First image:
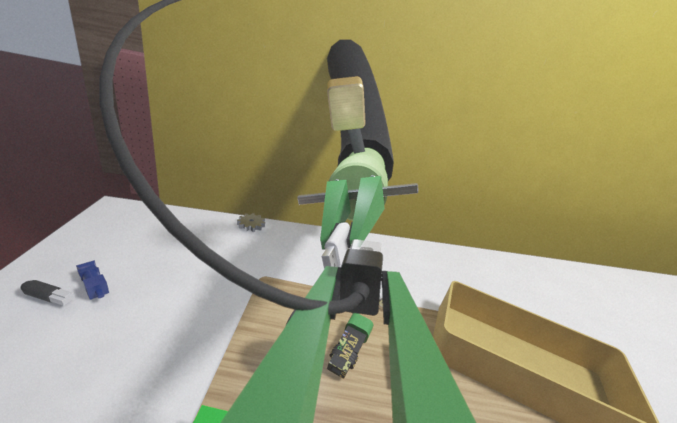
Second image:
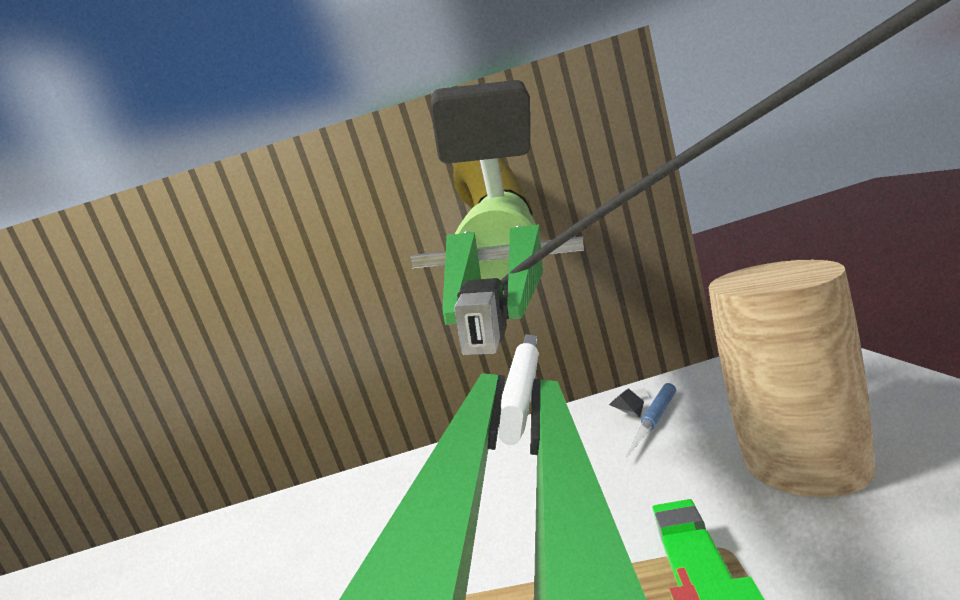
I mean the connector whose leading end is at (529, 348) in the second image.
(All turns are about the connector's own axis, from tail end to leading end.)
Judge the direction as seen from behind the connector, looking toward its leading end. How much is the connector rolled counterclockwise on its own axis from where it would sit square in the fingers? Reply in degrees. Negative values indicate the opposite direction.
-2
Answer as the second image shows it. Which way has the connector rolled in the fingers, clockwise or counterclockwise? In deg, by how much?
clockwise, 2°
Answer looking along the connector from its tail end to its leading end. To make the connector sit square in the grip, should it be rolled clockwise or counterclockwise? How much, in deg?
counterclockwise, 2°
